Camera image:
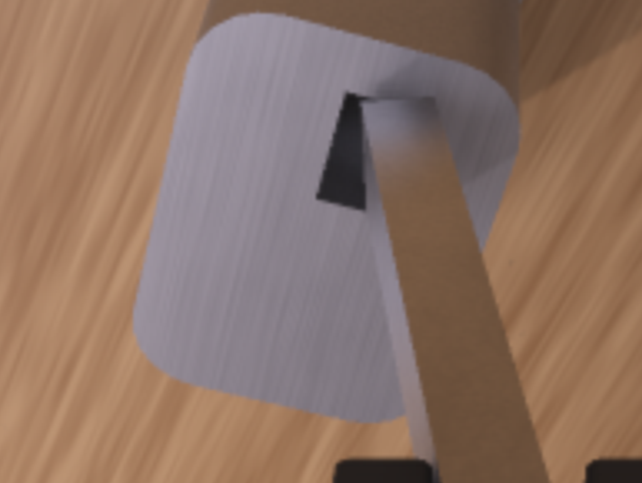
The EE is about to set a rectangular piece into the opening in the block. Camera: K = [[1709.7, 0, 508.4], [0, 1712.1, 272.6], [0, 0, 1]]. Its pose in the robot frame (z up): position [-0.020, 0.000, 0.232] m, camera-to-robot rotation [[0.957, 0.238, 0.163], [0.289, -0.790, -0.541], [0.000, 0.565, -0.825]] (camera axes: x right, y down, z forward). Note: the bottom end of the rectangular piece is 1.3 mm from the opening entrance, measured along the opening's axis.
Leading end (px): (399, 155)
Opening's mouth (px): (368, 156)
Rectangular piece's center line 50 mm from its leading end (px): (461, 408)
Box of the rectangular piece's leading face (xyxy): [360, 96, 437, 212]
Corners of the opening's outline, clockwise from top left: (345, 91), (423, 112), (390, 218), (315, 199)
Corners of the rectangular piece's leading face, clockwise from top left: (360, 102), (434, 96), (437, 206), (366, 212)
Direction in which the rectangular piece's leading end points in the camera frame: [-0.16, -0.50, 0.85]
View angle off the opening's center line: 31°
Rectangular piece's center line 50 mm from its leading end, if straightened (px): (370, 441)
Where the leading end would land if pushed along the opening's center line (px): (400, 149)

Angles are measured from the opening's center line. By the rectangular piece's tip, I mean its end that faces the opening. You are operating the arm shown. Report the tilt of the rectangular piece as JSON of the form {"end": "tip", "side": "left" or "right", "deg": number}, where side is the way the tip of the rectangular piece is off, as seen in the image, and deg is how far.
{"end": "tip", "side": "left", "deg": 9}

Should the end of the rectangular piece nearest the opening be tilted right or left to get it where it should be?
right

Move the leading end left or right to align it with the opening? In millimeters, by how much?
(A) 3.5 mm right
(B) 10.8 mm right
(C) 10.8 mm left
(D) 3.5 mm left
D

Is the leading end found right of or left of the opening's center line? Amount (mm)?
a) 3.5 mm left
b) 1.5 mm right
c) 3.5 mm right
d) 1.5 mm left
c

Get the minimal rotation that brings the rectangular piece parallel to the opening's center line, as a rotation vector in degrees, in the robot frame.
[6, -8, 0]

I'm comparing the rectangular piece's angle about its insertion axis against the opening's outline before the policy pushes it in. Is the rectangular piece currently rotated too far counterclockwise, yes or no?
Yes.

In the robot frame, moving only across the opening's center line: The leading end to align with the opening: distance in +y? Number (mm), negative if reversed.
-1.9

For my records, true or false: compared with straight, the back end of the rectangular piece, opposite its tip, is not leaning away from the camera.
True

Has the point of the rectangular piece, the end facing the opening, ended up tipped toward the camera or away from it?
Away from it

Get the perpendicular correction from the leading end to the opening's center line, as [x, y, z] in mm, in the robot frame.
[-3.3, -1.9, 0.0]

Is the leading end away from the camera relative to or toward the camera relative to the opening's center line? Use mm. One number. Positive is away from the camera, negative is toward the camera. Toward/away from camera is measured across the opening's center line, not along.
-1.4

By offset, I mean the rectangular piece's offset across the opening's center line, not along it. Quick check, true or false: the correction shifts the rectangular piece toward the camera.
False
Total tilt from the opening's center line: 10°
